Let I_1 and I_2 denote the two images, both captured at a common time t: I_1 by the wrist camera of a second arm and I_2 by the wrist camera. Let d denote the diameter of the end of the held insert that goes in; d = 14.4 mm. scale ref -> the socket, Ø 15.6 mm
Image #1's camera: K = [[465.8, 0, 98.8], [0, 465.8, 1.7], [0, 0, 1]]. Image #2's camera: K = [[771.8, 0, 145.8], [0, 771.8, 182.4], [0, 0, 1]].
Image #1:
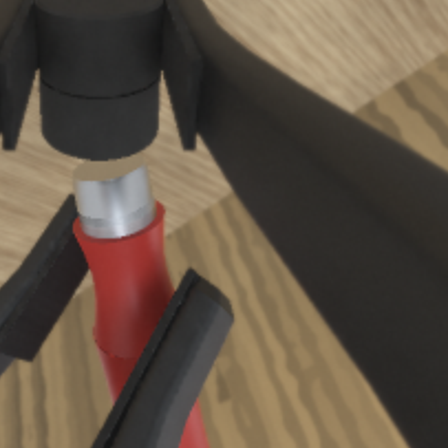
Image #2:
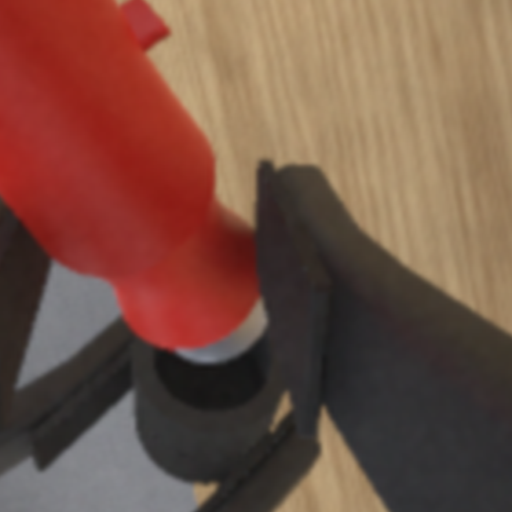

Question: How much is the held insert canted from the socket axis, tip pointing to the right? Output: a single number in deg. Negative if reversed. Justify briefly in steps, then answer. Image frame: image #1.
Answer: Tip at (108, 165)
30 mm back along its center line: (140, 324)
If it were straight, that would be at (108, 288)
The difference has a component of 29.8 px to the right
At about 5.11 px/mm, that's 29.8 / 5.11 = 5.8 mm
Its tail end leans asin(5.8 / 30) = 11° that way, so its tip points to the left
So: -11
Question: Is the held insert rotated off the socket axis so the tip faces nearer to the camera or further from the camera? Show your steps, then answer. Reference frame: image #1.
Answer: Tip at (108, 165)
30 mm back along its center line: (140, 324)
If it were straight, that would be at (108, 288)
The difference has a component of 43.2 px nearer to the camera
At about 4.75 px/mm, that's 43.2 / 4.75 = 9.1 mm
Its tail end leans asin(9.1 / 30) = 18° that way, so its tip points further from the camera
So: Further
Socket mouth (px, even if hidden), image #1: (99, 123)
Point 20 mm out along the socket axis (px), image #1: (100, 215)
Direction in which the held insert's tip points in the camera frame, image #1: [-0.20, -0.98, 0.00]
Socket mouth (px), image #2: (212, 352)
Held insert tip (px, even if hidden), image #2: (214, 305)
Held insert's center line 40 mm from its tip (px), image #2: (71, 122)
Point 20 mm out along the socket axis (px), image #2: (224, 276)
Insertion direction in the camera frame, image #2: [0.00, 0.59, 0.81]
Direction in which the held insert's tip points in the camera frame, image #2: [0.35, 0.49, 0.80]
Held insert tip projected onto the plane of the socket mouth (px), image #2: (209, 339)
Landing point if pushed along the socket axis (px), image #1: (108, 120)
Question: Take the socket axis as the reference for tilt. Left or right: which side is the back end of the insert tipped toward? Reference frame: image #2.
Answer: Left
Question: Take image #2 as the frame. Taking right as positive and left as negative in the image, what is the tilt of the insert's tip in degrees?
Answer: 19°
